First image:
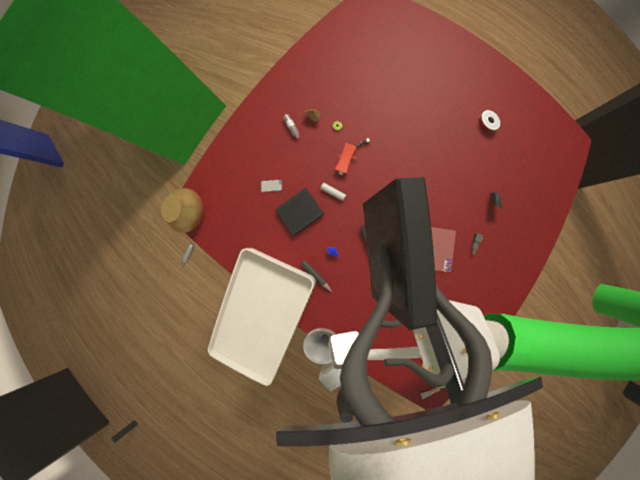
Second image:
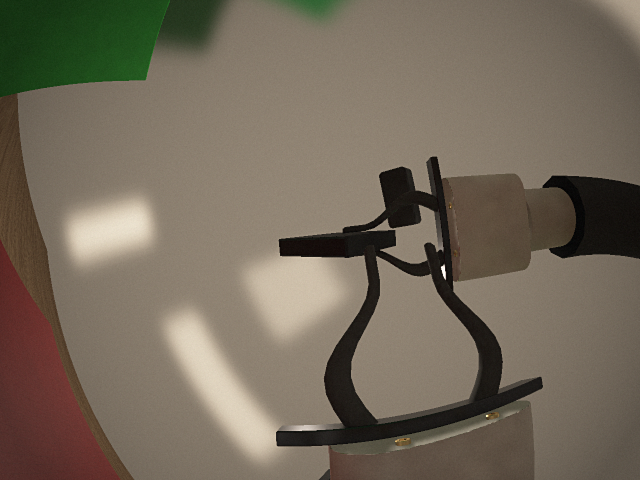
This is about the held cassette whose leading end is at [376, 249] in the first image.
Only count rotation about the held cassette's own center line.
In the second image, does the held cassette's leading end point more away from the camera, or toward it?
Toward
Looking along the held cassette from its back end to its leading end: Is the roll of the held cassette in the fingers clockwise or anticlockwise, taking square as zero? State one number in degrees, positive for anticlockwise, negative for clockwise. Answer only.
+4
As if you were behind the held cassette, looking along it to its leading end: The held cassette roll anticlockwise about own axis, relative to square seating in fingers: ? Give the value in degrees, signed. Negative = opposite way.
+4
